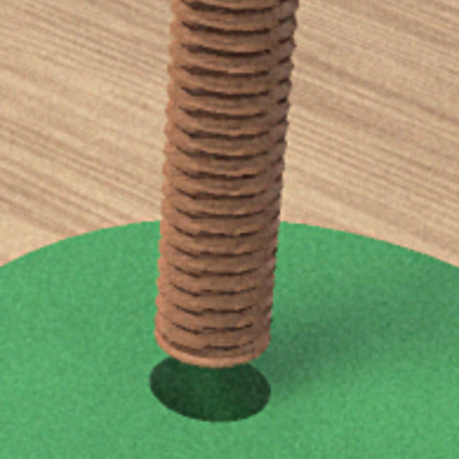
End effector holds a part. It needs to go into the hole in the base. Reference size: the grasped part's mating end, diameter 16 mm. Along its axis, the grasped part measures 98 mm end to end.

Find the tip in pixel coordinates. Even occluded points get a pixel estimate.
[211, 338]

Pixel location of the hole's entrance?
[210, 386]

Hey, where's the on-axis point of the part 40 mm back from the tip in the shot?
[230, 65]

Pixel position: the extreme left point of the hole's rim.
[149, 377]

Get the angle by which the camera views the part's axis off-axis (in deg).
58°

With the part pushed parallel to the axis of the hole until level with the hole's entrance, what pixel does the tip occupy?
[206, 378]

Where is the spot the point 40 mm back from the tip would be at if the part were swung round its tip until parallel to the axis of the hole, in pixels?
[251, 70]

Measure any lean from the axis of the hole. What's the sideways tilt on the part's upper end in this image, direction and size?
Left, 4°

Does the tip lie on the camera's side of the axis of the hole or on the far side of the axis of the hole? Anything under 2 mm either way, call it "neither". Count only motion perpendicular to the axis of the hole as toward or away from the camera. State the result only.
neither

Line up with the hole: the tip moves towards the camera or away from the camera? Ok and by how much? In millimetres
towards, 2 mm

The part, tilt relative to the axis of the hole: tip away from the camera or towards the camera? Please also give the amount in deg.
towards, 1°

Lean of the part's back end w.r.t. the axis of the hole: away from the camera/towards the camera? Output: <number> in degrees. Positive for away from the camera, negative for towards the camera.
+1
